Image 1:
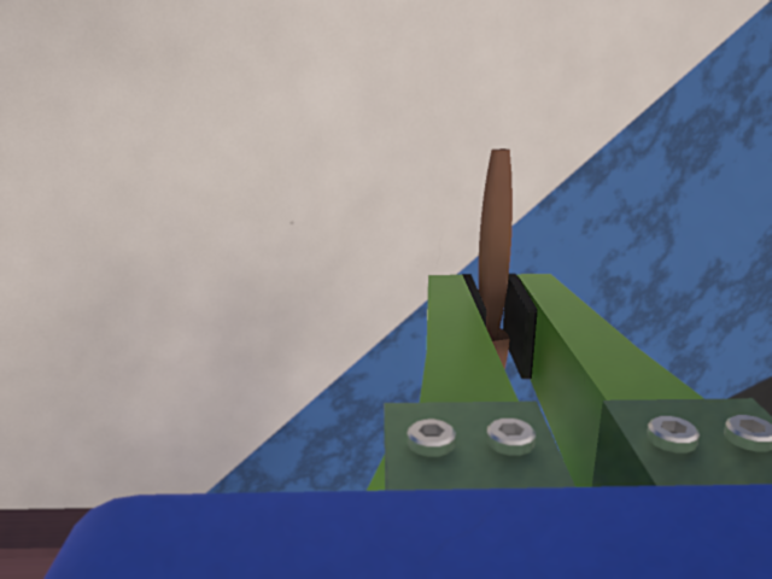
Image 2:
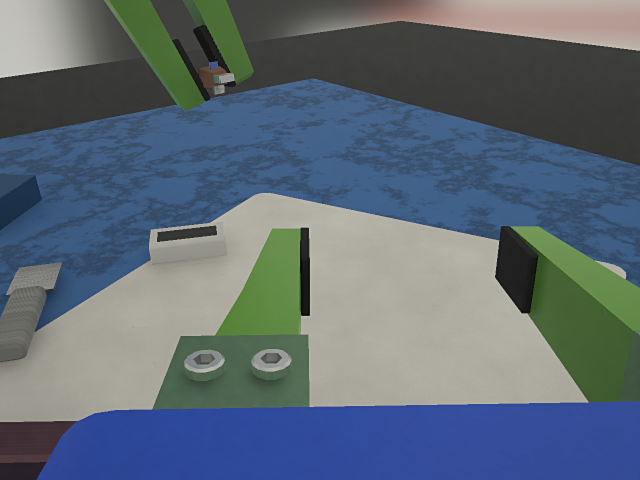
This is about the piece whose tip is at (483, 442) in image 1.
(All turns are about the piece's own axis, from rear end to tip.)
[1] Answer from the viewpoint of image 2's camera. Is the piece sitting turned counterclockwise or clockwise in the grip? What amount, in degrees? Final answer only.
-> Clockwise, 17°
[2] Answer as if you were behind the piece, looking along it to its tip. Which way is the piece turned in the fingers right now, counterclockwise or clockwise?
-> Counterclockwise
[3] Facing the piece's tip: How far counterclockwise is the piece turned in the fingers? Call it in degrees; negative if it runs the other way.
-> -17
